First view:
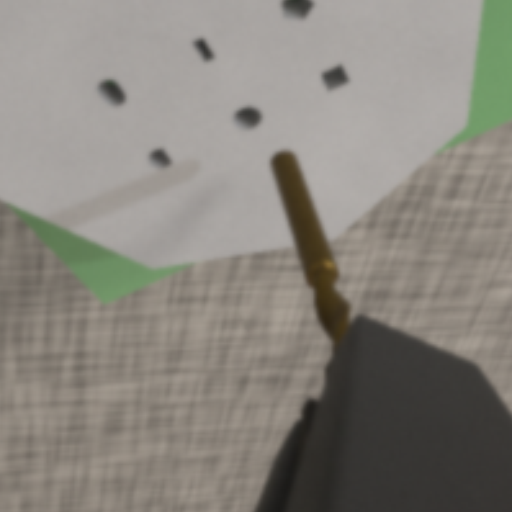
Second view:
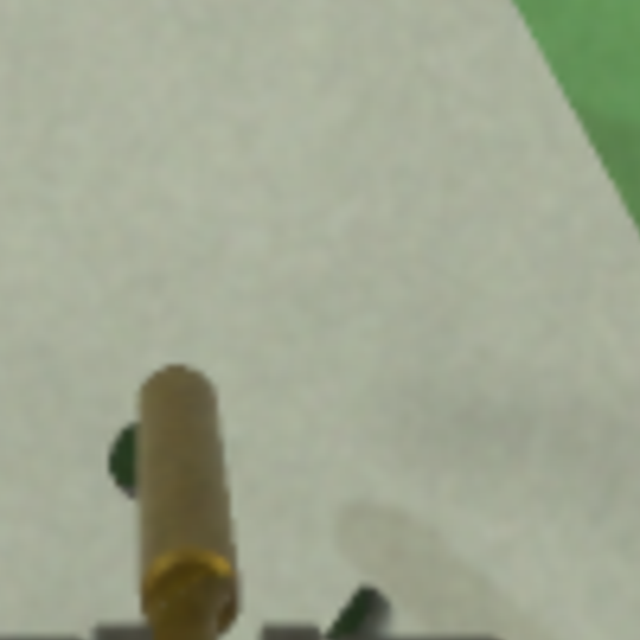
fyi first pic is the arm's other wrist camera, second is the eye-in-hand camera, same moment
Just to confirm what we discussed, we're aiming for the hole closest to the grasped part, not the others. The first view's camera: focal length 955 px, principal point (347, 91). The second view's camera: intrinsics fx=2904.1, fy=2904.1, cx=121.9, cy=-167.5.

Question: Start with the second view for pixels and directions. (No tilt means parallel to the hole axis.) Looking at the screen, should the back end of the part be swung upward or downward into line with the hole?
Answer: upward
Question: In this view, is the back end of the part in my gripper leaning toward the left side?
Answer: Yes
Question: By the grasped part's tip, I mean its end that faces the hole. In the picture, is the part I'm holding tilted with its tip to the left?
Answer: No
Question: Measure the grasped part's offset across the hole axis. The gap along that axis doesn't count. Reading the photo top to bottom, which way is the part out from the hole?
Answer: Toward the top
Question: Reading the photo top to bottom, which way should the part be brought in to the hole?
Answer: Toward the bottom
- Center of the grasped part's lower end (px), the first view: (283, 161)
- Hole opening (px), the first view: (247, 118)
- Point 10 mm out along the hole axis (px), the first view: (260, 172)
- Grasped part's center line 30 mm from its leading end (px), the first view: (335, 315)
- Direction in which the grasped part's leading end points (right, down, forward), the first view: [-0.22, -0.41, 0.89]
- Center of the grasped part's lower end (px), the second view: (176, 403)
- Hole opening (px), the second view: (149, 460)
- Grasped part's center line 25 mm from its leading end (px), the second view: (191, 610)
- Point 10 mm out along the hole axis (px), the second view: (201, 501)
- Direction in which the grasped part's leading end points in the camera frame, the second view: [0.00, -0.07, 1.00]
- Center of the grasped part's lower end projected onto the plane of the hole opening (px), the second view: (141, 379)
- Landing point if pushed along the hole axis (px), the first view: (273, 123)
